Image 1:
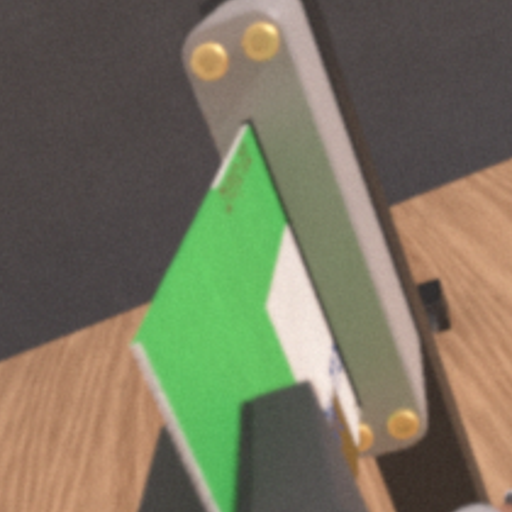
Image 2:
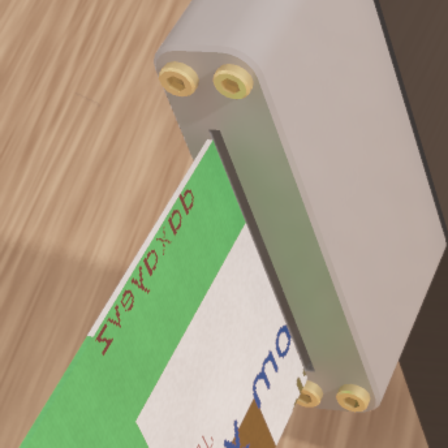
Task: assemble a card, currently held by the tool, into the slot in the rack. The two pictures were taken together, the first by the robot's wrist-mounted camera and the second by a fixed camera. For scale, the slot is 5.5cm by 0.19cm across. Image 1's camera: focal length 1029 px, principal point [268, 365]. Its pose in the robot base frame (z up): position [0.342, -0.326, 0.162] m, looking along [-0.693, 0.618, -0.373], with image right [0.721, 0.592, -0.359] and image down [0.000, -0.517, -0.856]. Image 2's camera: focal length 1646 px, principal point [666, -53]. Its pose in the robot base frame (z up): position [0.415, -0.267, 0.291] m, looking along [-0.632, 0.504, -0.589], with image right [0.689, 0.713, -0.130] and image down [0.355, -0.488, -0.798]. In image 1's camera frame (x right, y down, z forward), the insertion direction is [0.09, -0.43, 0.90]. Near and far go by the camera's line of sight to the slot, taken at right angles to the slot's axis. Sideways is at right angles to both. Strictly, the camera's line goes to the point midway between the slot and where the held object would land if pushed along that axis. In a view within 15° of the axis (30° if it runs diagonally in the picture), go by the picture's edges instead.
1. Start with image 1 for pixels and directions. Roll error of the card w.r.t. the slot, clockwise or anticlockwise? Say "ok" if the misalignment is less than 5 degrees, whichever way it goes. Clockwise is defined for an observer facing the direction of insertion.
ok
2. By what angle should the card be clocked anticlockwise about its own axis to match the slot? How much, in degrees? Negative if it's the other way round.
0
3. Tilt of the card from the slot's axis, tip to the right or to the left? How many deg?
0 degrees
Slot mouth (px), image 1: [305, 272]
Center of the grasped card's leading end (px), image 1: [304, 276]
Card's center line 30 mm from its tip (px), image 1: [292, 349]
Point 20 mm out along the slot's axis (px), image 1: [297, 318]
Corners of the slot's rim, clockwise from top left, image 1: [241, 124], [252, 120], [362, 405], [352, 408]
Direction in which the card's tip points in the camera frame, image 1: [0.09, -0.42, 0.90]
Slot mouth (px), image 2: [265, 258]
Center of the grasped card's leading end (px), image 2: [261, 265]
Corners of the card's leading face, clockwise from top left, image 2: [210, 145], [216, 145], [305, 372], [300, 371]
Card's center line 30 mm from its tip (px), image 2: [177, 423]
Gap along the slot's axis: 1.5 mm
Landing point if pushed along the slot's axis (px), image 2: [264, 258]
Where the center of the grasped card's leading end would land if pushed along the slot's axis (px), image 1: [304, 273]
